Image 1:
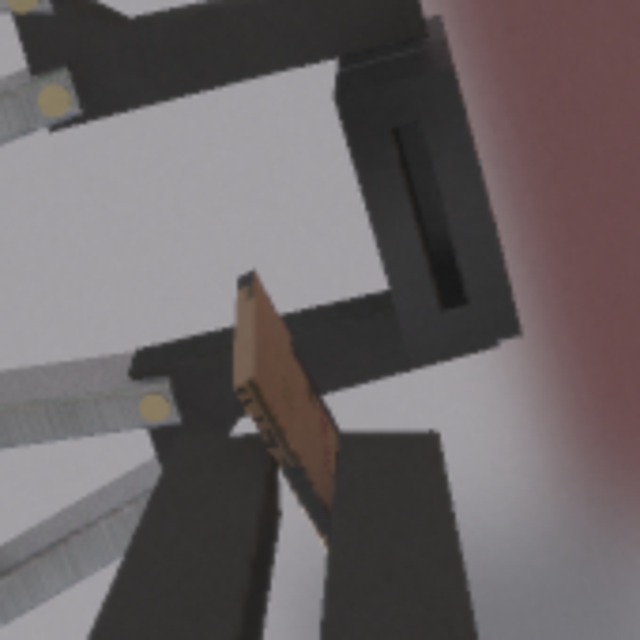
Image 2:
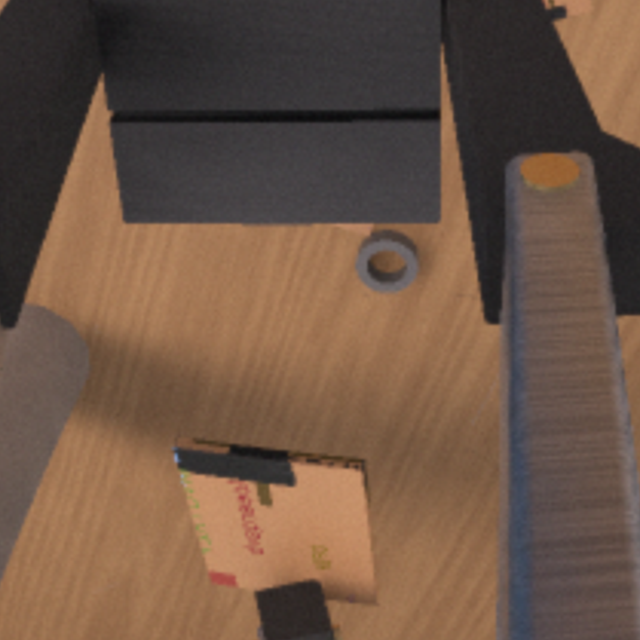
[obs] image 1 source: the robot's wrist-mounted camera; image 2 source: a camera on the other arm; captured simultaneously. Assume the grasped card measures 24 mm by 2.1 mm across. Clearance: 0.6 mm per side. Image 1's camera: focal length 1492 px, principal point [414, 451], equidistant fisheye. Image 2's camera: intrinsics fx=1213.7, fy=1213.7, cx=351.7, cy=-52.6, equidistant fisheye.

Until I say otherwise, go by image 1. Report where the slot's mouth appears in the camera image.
[431, 220]

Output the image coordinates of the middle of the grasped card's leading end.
[295, 365]

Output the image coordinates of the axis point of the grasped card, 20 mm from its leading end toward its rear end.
[300, 437]

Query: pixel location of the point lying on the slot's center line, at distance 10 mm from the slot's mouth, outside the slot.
[434, 247]

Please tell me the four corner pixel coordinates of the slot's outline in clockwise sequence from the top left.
[392, 130], [418, 123], [468, 306], [443, 312]

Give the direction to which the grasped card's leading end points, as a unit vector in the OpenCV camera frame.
[-0.10, -0.41, 0.91]

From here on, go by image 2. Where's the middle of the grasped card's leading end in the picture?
[267, 453]

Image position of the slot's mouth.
[284, 188]

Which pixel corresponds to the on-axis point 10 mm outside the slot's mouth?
[289, 254]

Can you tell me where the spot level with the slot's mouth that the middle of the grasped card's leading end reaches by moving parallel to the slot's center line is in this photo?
[249, 274]

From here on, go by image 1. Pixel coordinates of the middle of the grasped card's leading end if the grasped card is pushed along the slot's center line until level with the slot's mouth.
[306, 273]

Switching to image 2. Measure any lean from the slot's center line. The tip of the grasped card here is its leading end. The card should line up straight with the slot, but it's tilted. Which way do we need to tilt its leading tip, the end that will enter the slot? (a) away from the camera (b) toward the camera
a

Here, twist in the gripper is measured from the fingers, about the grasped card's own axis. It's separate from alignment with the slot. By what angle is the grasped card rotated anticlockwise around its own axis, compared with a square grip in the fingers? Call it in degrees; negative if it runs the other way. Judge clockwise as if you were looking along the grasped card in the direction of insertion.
24

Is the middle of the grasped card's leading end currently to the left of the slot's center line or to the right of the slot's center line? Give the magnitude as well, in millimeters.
Left, 4.9 mm

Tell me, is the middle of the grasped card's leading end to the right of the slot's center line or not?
No

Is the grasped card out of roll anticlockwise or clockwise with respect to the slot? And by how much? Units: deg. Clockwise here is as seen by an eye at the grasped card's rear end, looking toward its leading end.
Anticlockwise, 10 deg

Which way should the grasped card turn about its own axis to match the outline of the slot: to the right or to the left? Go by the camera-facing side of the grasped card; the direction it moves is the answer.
Right

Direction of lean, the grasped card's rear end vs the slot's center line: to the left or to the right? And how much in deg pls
Right, 3 deg

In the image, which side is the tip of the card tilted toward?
Left

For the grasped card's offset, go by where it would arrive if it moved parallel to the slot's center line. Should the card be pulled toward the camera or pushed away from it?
pushed

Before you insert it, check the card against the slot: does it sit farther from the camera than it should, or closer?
Closer
